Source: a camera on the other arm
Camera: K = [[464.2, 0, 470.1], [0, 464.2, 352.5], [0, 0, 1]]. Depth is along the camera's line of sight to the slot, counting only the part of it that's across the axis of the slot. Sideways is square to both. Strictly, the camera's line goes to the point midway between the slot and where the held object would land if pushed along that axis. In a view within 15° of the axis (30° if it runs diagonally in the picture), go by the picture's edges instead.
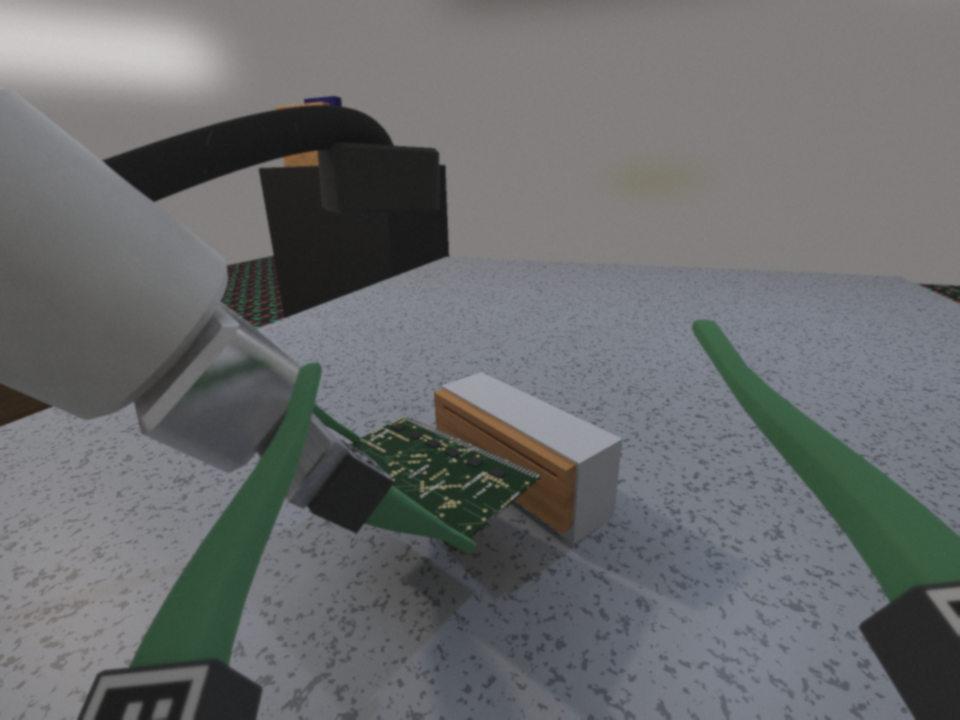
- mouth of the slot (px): (492, 437)
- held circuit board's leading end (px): (465, 442)
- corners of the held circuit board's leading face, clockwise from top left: (408, 416), (536, 472), (536, 475), (408, 418)
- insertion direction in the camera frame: [0.79, -0.24, 0.57]
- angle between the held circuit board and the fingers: 50°
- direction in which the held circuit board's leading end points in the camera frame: [0.65, -0.27, 0.71]
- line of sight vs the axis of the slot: 57°

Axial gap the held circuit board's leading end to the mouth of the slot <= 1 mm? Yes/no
no
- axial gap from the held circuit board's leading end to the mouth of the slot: 17.7 mm
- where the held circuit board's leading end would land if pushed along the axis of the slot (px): (490, 431)
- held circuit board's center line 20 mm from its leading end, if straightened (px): (434, 456)

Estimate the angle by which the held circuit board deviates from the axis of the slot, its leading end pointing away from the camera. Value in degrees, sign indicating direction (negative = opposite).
10

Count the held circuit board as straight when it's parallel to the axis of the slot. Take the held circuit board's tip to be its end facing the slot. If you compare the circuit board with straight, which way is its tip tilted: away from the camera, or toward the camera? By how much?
Away from the camera, 10 degrees

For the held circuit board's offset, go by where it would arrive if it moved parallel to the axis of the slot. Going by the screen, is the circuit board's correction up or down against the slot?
The correction is down on the screen.

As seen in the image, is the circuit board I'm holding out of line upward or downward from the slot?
upward

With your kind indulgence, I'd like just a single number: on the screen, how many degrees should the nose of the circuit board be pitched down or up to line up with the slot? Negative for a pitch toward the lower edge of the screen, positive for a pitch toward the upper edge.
-7°
